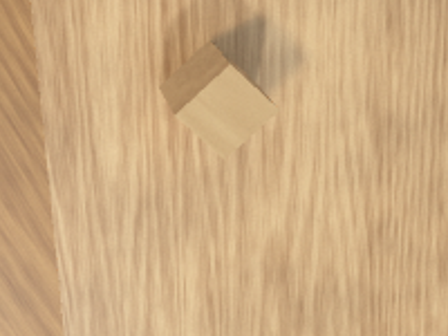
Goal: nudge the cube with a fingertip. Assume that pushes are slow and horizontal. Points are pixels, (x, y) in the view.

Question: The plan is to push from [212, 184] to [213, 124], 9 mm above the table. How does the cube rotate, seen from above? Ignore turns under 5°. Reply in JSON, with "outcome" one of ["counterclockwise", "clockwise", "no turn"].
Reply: {"outcome": "no turn"}
